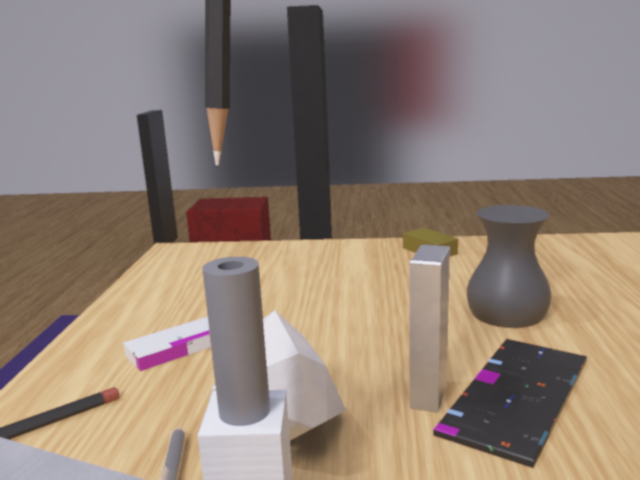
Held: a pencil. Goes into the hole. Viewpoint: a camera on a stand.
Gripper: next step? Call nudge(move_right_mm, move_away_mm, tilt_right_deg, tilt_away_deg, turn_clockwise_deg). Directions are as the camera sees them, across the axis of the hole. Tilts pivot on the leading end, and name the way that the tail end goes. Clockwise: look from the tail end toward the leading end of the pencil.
nudge(1.3, -2.7, -6, 0, 0)
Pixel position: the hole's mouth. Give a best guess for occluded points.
(230,265)
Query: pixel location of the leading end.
(217,164)
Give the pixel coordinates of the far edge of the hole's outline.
(230,261)
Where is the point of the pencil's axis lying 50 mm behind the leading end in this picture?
(217,4)
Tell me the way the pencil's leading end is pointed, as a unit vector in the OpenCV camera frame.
[-0.06, 0.96, 0.29]
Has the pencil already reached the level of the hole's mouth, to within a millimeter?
no
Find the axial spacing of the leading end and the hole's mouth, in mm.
34.9 mm
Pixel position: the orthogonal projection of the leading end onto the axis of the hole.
(221,166)
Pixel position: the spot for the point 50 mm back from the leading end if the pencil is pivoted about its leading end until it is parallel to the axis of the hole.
(201,4)
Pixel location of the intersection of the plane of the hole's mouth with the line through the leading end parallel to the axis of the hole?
(226,263)
